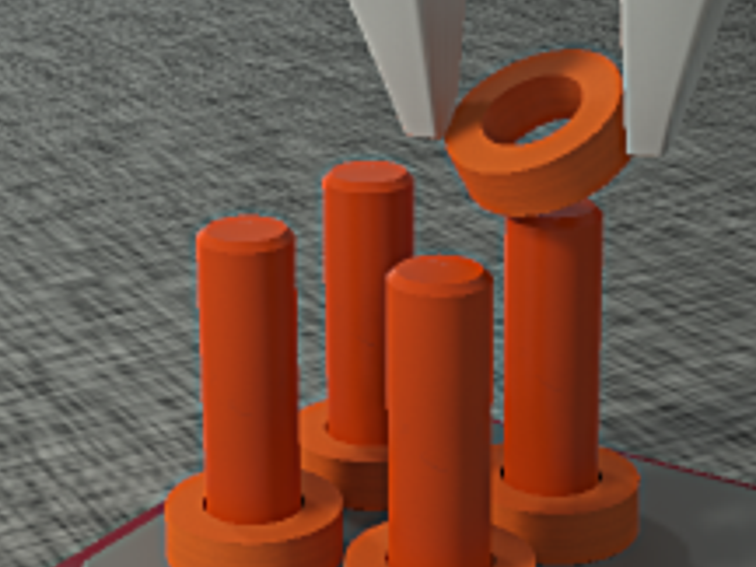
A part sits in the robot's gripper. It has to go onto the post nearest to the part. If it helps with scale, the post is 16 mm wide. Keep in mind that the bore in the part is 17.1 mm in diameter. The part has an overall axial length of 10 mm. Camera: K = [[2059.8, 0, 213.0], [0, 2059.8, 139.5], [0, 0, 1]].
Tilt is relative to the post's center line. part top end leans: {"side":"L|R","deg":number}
{"side":"L","deg":21}
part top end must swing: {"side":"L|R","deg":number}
{"side":"R","deg":21}
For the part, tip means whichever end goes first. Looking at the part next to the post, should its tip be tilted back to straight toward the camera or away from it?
Its tip should be tilted back toward the camera.
